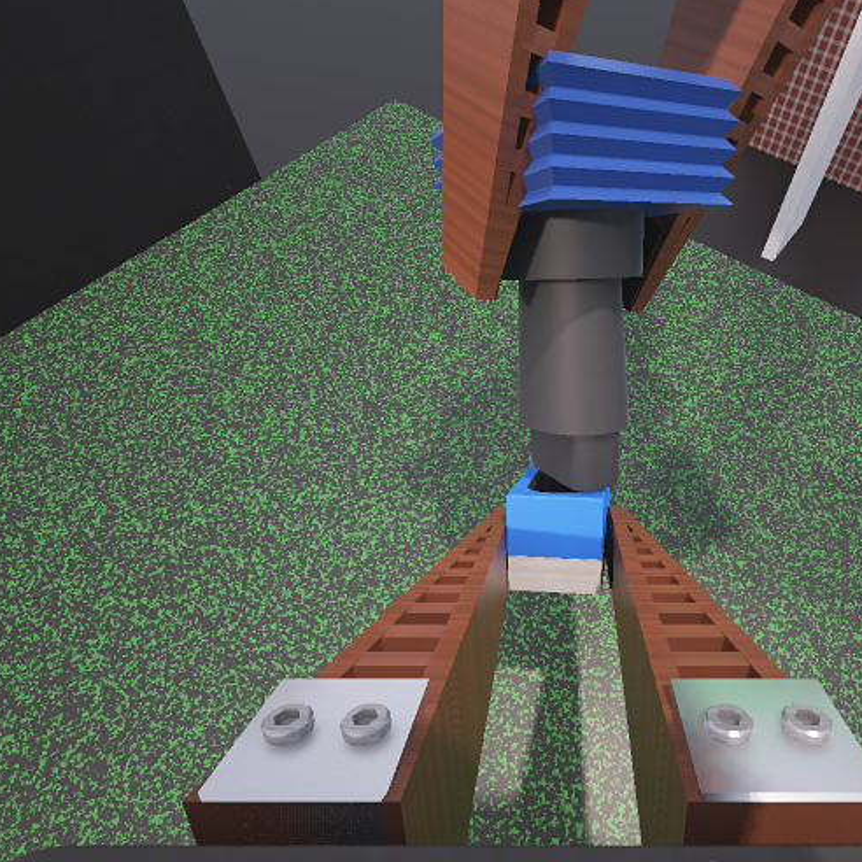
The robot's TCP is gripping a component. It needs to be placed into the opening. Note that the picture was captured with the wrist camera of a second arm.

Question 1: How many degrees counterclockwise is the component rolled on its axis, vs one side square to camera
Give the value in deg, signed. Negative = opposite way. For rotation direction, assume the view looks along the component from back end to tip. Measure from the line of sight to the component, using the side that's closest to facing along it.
29

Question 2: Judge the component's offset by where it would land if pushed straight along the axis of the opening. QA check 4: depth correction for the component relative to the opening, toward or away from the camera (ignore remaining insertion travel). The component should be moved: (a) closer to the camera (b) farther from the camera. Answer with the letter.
b

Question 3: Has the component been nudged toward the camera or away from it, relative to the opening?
Toward it

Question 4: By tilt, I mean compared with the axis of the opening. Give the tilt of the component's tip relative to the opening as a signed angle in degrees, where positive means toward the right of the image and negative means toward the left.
+2°

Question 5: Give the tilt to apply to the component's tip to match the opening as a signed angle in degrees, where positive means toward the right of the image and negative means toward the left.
-2°

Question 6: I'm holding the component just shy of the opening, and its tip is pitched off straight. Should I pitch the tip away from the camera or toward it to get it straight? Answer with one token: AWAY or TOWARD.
TOWARD

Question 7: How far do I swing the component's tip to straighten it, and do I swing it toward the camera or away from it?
6°, toward the camera

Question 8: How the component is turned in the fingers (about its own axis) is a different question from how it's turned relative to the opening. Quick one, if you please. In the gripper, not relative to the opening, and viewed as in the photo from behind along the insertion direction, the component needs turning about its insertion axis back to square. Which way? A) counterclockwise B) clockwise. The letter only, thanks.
A

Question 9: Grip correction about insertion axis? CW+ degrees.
-11°

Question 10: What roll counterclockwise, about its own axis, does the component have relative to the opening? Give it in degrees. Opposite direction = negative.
36

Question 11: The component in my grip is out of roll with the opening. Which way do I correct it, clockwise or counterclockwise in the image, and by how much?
Clockwise, by 36°.

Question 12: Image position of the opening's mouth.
(564, 476)

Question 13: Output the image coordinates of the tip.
(573, 472)

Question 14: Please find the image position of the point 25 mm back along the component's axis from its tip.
(570, 371)

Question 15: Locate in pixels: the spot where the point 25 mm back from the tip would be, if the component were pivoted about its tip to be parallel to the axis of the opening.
(574, 370)

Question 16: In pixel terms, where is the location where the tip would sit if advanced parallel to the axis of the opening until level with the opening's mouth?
(573, 480)
